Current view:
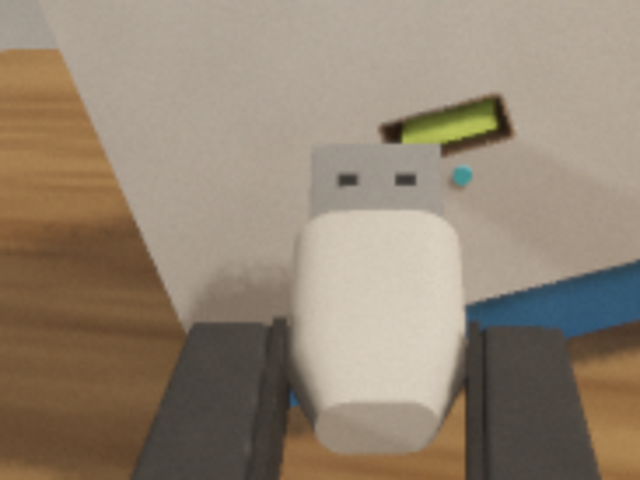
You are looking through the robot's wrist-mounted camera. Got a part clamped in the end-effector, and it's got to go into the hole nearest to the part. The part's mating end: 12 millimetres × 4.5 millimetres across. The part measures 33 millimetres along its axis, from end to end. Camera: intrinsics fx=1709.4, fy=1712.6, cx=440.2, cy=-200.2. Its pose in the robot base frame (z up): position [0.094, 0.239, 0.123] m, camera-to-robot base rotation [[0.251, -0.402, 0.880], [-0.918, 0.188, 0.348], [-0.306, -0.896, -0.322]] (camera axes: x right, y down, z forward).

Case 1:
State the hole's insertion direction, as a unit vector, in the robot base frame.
[0.97, 0.24, 0.00]

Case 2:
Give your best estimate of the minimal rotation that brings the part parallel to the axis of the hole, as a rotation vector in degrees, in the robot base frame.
[-1, 5, -2]

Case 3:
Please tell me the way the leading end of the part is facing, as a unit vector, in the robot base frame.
[0.96, 0.27, 0.10]

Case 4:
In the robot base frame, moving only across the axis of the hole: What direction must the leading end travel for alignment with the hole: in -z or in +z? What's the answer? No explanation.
-z

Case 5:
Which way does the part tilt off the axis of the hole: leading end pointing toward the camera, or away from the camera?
toward

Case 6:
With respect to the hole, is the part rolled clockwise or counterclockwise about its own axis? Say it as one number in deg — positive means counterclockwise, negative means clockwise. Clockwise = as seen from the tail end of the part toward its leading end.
-18

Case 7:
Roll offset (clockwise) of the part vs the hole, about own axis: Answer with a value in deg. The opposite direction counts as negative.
18

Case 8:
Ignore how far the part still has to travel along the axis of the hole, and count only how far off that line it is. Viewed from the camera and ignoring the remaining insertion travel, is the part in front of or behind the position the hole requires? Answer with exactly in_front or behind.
in_front

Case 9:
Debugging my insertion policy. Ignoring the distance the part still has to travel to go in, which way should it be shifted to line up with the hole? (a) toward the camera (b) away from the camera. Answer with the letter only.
b

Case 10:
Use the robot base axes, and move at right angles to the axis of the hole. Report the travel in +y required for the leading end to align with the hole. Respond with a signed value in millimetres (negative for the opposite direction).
-6
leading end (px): (376, 161)
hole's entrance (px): (446, 131)
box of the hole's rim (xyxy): [380, 94, 513, 167]
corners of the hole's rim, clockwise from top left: (380, 126), (499, 94), (513, 135), (395, 167)
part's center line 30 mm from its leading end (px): (377, 395)
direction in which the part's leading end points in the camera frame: [-0.04, -0.42, 0.91]

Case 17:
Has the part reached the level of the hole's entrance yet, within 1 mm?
no
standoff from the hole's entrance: 8 mm
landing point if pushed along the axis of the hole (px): (381, 116)
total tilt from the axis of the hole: 6°
